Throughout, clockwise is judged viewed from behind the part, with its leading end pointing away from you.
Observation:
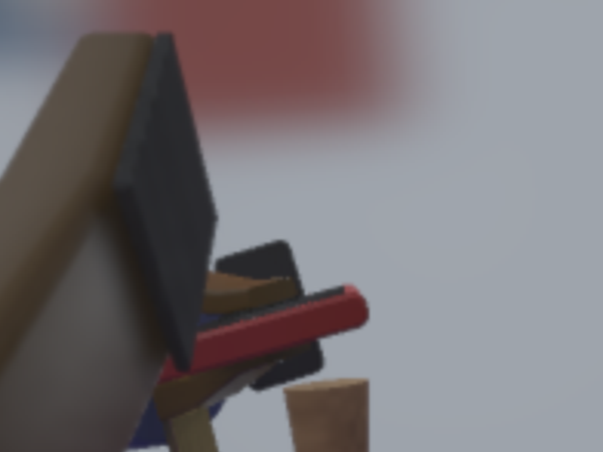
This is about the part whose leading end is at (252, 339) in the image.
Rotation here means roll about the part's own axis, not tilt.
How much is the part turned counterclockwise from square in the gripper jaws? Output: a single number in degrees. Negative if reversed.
0.0
